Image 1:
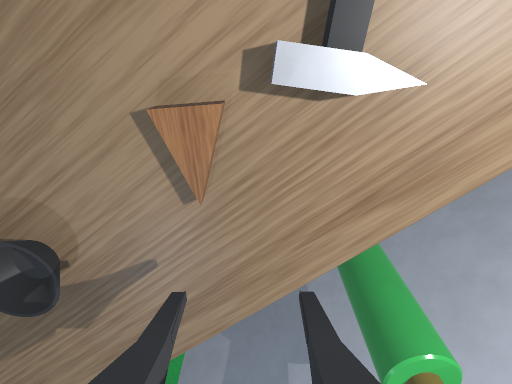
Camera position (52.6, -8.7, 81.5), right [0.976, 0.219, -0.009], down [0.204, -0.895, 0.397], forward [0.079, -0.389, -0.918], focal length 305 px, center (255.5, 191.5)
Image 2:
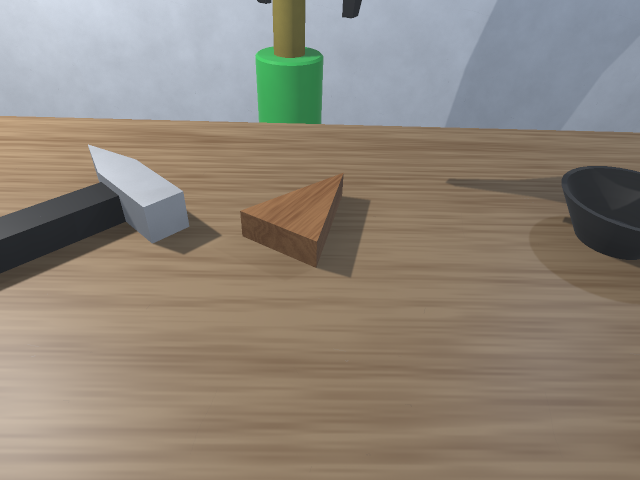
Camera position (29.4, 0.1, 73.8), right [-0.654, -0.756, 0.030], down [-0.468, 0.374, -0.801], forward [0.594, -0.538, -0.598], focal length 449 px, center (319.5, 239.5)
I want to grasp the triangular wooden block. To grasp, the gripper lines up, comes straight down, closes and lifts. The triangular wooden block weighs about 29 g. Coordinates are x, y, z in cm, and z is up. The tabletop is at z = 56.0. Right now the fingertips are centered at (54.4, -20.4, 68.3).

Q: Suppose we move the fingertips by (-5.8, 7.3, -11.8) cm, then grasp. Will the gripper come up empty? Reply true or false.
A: true

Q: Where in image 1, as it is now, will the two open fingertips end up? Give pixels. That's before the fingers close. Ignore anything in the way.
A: (158, 108) and (235, 107)

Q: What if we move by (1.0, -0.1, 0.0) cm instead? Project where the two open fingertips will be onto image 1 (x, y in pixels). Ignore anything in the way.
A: (205, 299) and (317, 299)

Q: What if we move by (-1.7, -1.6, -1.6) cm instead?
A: (160, 292) and (261, 292)

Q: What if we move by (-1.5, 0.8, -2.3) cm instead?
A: (171, 254) and (273, 254)
